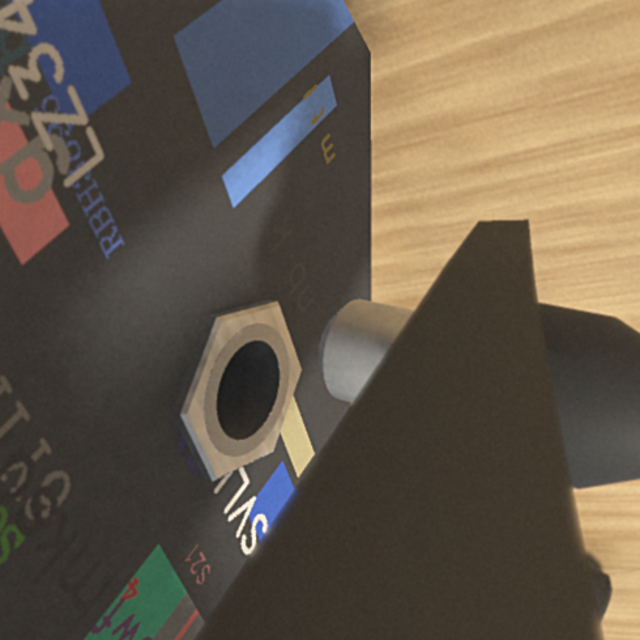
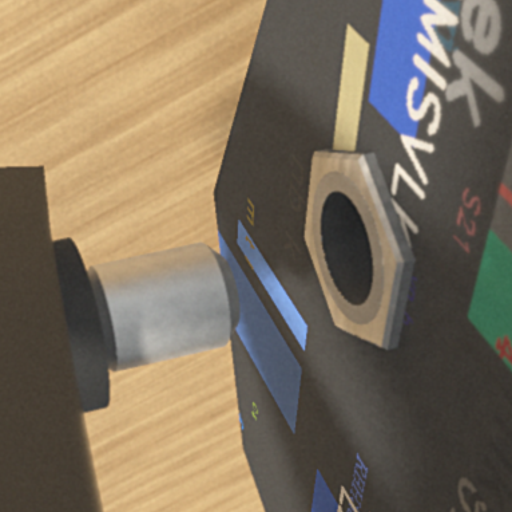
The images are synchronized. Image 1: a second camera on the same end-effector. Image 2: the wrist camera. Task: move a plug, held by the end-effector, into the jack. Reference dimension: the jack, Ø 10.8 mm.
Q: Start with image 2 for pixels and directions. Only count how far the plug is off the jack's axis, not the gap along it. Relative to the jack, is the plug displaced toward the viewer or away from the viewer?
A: Away from the viewer
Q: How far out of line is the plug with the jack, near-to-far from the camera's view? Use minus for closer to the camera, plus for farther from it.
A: +6.5 mm
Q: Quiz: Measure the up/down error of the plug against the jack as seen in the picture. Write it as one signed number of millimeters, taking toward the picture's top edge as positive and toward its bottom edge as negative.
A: -1.5 mm
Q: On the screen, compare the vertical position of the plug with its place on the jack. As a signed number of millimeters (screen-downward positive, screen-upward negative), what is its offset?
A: +1.5 mm
